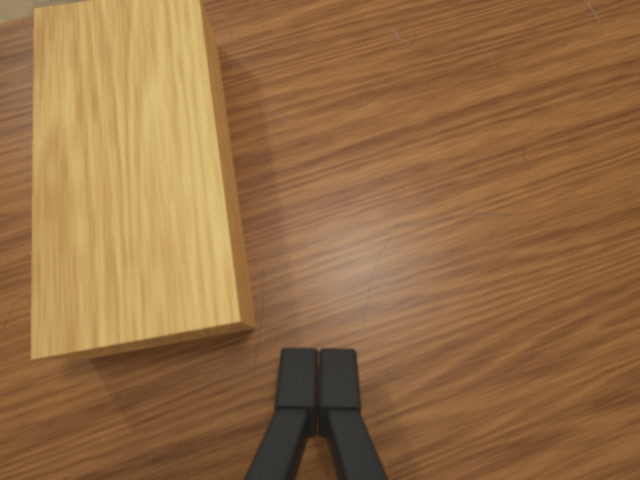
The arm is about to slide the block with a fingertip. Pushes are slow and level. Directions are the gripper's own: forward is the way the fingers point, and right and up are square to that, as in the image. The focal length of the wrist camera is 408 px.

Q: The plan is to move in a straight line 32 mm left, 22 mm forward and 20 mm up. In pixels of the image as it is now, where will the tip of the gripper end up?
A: [207, 253]

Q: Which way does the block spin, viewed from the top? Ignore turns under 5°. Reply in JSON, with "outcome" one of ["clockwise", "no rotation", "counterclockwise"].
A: {"outcome": "clockwise"}
